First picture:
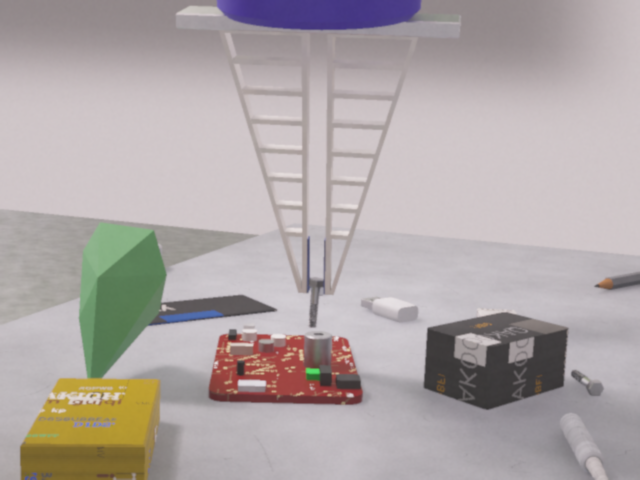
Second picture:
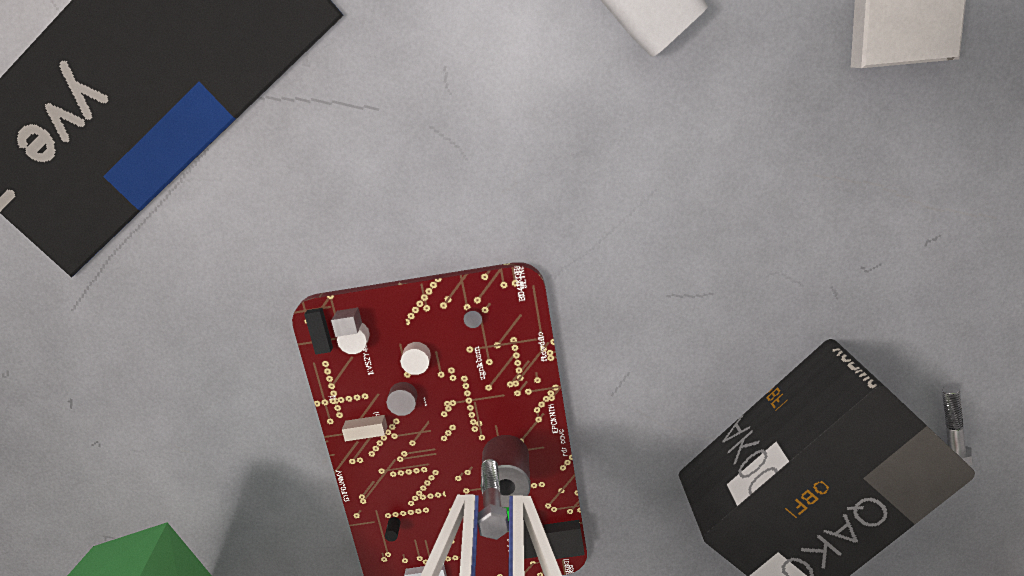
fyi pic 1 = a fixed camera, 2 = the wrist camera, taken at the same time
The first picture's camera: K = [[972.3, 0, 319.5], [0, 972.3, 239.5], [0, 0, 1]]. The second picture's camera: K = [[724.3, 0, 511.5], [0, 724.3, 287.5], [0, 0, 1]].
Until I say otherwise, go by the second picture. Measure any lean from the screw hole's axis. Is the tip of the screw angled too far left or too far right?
Too far left

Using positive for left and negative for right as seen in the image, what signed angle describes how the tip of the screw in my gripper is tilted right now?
3.3°

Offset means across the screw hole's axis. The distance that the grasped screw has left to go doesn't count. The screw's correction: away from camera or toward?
Away from the camera.

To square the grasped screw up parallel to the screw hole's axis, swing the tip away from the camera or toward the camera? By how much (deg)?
away, 1.8 deg

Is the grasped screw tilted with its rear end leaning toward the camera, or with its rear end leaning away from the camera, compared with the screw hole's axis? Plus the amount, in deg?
away, 1.8 deg
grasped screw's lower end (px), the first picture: [312, 326]
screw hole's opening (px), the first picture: [318, 334]
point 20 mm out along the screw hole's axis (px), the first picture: [320, 288]
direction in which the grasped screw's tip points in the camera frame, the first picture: [-0.09, 0.97, 0.20]
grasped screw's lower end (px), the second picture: [489, 465]
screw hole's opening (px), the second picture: [505, 487]
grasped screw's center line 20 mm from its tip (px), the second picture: [493, 522]
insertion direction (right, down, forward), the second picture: [-0.01, -0.33, 0.94]
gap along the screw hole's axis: 1.3 mm
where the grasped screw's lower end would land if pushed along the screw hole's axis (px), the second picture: [489, 462]
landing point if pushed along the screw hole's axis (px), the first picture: [311, 329]

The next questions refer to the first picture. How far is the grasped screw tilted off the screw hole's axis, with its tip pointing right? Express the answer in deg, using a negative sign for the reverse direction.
-3.1

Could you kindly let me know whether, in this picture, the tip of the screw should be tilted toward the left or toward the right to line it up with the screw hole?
The tip should be tilted toward the right.

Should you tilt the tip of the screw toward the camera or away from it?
toward

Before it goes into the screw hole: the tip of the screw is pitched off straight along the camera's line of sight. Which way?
Away from the lens
